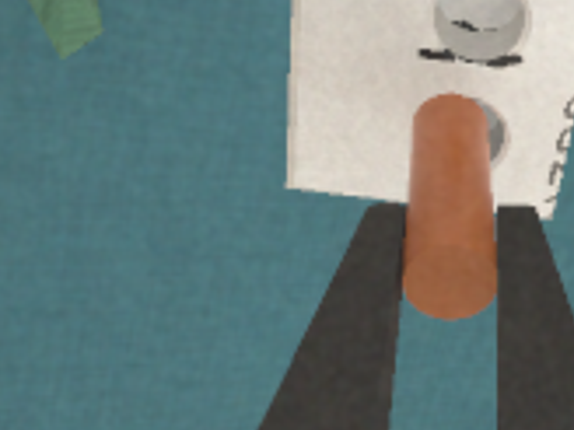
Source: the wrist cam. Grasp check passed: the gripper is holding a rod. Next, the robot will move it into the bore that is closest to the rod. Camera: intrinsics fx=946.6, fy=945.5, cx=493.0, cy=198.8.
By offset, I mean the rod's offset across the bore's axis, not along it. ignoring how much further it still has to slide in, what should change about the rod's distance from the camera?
make it farther
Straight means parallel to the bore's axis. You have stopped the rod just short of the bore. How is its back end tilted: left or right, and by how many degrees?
Right, 2°
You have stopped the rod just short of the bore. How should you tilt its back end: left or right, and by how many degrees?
Left, 2°
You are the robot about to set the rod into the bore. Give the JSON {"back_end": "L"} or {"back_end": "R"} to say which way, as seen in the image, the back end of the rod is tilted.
{"back_end": "R"}
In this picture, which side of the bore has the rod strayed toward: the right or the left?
It has strayed toward the left.
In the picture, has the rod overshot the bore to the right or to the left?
It has overshot to the left.
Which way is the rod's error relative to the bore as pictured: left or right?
Left
